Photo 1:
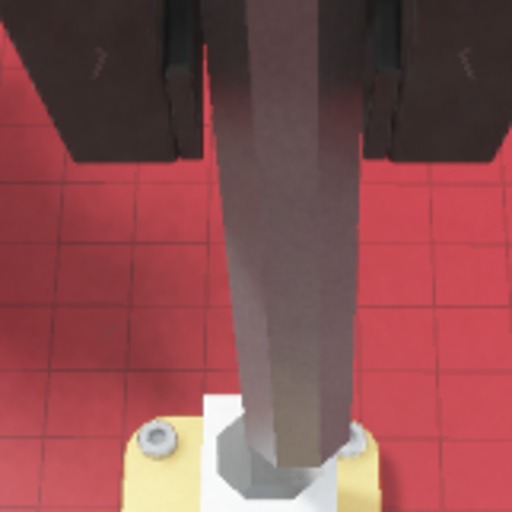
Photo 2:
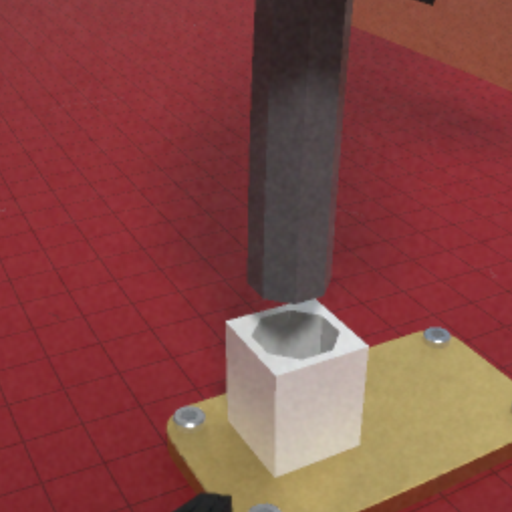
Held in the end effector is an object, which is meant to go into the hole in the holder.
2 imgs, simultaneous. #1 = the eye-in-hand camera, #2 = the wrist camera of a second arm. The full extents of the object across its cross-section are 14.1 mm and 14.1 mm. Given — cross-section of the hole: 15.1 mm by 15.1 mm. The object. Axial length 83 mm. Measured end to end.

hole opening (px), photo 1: (269, 454)
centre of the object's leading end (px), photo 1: (298, 422)
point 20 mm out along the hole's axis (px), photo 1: (267, 367)
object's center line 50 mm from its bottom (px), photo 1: (287, 113)
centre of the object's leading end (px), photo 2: (289, 281)
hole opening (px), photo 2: (295, 333)
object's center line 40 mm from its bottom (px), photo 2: (300, 65)
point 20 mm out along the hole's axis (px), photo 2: (300, 234)
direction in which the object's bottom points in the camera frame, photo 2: [-0.11, 0.84, 0.53]
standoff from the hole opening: 8.8 mm
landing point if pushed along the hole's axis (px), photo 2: (287, 322)
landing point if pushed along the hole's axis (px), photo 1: (297, 458)
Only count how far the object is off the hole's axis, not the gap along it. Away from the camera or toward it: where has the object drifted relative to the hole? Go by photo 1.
Toward it
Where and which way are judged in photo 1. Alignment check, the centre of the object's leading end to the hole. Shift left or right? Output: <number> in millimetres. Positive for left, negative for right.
+4.0
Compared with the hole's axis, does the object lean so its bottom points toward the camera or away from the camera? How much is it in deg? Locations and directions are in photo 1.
toward, 1°
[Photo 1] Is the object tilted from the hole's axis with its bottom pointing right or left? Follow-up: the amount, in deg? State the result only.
right, 2°
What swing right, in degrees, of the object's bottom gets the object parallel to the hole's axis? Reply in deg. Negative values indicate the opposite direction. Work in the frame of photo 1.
-2
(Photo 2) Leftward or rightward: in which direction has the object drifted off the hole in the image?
Leftward
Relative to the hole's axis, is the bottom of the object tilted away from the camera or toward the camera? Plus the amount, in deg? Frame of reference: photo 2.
away, 2°
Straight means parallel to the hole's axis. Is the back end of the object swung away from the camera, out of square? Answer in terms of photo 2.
No
